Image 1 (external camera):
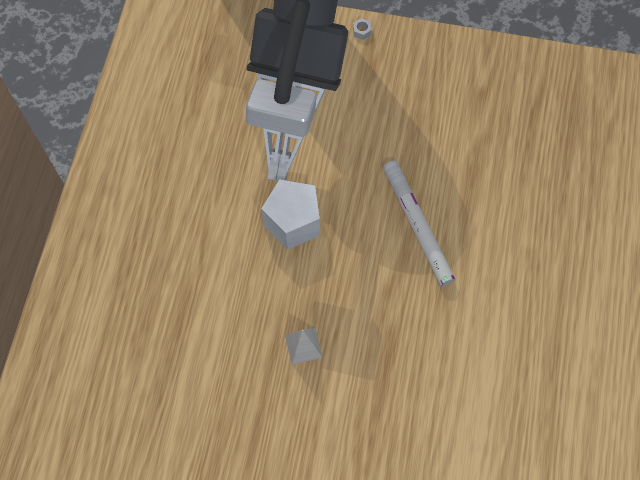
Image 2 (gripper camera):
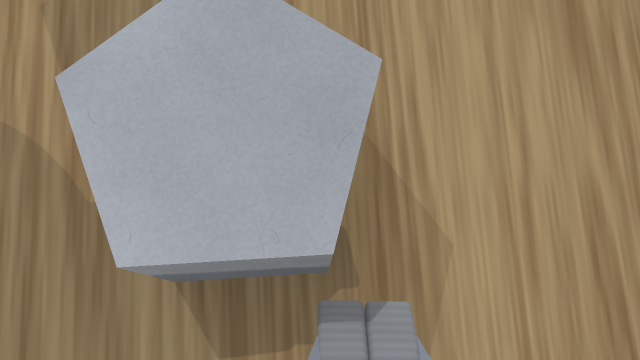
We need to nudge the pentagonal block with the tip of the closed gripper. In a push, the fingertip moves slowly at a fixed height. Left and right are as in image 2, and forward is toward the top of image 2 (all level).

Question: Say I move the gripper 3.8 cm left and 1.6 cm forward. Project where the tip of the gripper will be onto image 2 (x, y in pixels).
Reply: [175, 240]

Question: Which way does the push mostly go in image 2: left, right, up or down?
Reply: left

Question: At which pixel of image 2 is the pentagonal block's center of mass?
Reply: [236, 151]

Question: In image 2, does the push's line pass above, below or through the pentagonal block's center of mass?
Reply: Below it

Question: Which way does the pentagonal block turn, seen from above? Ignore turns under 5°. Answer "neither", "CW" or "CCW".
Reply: CW
